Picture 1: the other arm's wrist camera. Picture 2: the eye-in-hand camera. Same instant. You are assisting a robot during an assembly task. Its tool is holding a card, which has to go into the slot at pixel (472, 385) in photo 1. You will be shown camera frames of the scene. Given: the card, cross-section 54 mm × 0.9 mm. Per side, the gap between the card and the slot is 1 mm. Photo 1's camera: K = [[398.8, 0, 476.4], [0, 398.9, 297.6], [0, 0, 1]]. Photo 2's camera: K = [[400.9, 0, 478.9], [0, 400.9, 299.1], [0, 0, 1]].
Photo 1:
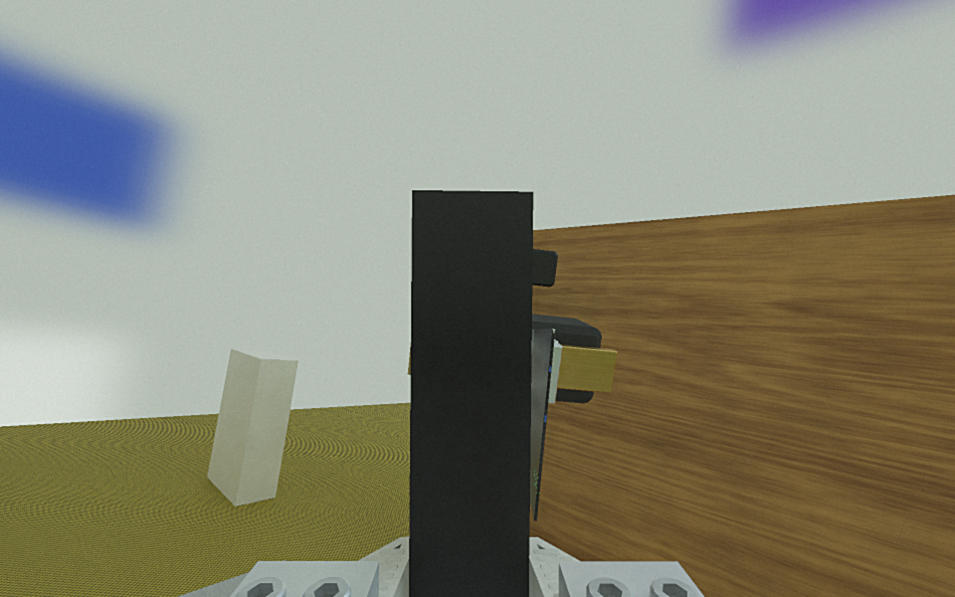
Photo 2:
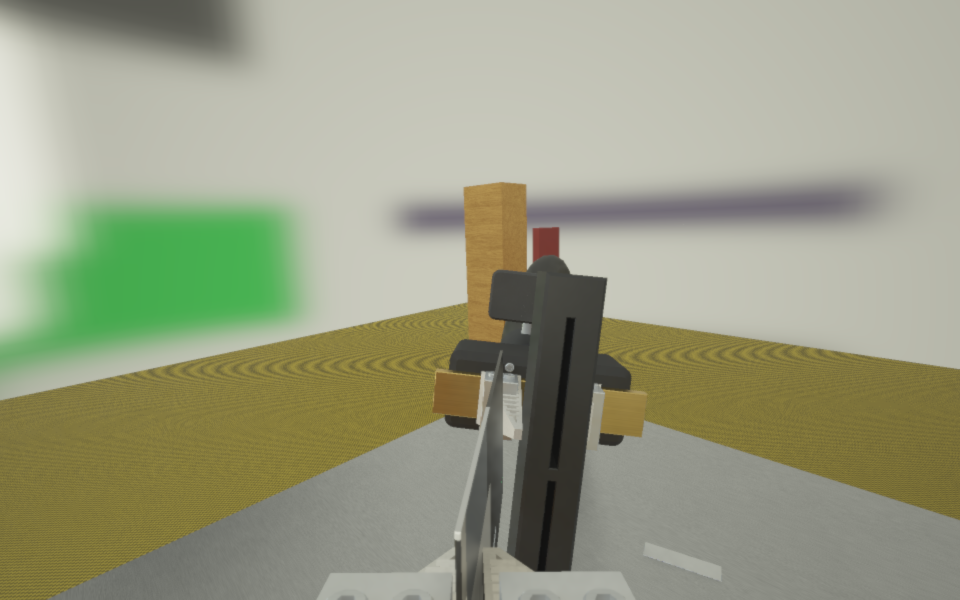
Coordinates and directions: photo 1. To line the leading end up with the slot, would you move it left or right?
left
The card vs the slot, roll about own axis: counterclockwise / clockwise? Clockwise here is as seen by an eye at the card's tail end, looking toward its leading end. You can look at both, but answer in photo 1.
counterclockwise
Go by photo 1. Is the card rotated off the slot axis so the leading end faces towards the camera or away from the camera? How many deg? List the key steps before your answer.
Leading end at (544, 423)
30 mm back along its center line: (534, 404)
If it were straight, that would be at (529, 396)
The difference has a component of 8.7 px away from the camera
At about 2.76 px/mm, that's 8.7 / 2.76 = 3.2 mm
Its tail end leans asin(3.2 / 30) = 6° that way, so its leading end points towards the camera
So: towards, 6°
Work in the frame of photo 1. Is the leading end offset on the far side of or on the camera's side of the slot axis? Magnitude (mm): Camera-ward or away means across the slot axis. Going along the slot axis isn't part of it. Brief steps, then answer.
Photo 1: leading end at (544, 423), slot at (472, 385)
Photo 2: leading end at (501, 423), slot at (562, 394)
Let g be the gap along the axis, d the offset away from photo 1's camera, and s the offset to the right in photo 1
s ≈ 15.8 mm
In photo 1 it looks -10.7 mm out along the axis: 0.23 g - 0.93 d + 0.3 s = -10.7
In photo 2 it looks 0.6 mm out along the axis: 0.33 g + 0.6 d - 0.72 s = 0.6
Solving: g = 4.2 mm, d = 17.6 mm
So: far side, 17.6 mm
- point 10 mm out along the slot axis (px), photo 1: (472, 378)
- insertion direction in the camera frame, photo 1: [0.01, 0.01, -1.00]
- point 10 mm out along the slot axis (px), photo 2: (566, 404)
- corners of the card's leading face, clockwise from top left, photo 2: (500, 354), (502, 354), (502, 489), (500, 489)
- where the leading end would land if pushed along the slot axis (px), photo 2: (501, 419)
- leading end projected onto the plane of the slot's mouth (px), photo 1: (547, 428)
